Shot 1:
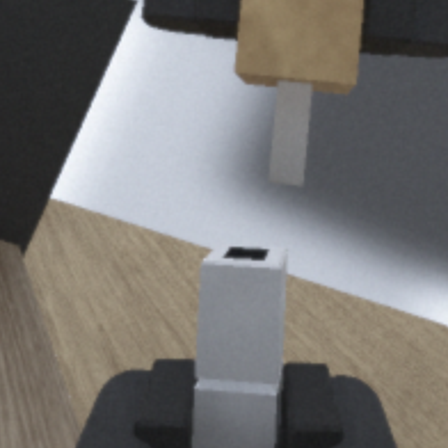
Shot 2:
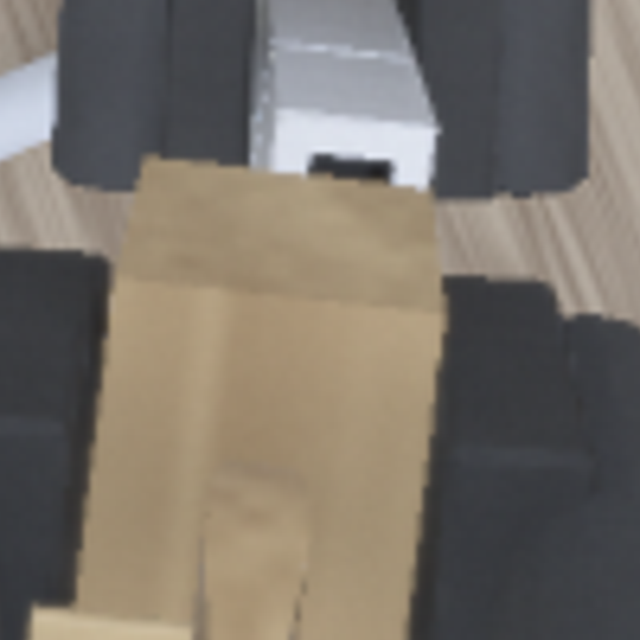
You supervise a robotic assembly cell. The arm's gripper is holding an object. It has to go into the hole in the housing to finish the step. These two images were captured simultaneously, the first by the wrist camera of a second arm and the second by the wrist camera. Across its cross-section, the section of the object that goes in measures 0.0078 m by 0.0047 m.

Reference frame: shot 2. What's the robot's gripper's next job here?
Tilt the object's back end 4° to the right, pivoting on its tip. Shift the object 4.7 mm to the right and 2.2 mm further from the camera. Then push it straight in.

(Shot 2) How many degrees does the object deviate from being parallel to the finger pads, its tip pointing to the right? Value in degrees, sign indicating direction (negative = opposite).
0
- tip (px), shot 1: (286, 182)
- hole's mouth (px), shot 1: (246, 253)
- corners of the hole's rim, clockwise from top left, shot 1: (230, 246), (269, 249), (264, 260), (222, 258)
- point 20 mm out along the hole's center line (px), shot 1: (253, 109)
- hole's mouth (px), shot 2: (343, 224)
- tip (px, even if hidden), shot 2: (272, 261)
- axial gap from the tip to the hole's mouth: 10.0 mm
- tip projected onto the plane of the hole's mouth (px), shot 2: (267, 201)
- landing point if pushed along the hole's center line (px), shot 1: (283, 256)

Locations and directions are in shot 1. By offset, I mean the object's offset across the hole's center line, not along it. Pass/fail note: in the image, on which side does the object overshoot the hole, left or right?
Right

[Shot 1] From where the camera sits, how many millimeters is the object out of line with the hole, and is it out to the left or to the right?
5.1 mm, to the right
